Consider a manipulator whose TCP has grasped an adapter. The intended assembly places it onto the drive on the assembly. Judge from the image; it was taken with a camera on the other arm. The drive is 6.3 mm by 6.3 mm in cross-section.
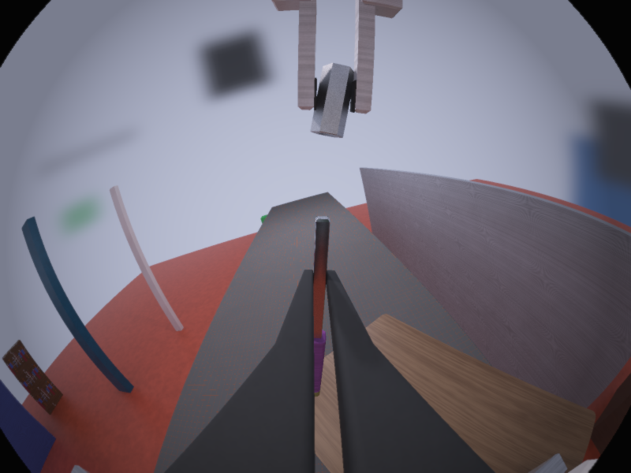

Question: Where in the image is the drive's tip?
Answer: x=322, y=217
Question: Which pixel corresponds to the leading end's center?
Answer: x=326, y=134
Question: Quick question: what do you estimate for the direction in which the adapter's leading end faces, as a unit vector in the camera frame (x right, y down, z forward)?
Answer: [-0.17, 0.90, 0.40]
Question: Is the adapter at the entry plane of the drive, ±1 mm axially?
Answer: no
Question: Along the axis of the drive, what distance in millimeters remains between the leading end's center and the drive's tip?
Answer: 36 mm
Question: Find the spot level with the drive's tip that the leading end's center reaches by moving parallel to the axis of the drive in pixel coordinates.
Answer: x=323, y=214
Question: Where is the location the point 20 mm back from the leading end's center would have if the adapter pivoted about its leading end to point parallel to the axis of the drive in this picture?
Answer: x=327, y=92
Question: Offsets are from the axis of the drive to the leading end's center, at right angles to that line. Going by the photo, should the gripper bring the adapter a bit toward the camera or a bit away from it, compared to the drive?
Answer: A bit toward the camera, 6 mm.
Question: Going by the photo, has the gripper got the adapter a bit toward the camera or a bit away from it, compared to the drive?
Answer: A bit away from the camera, 6 mm.
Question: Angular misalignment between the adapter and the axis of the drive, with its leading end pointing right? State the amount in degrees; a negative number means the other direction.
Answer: -8
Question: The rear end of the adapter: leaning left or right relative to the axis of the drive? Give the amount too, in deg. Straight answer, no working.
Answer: 8 degrees right
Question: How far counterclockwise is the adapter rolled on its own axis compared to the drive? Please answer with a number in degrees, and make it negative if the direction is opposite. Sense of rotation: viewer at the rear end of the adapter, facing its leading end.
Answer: -26
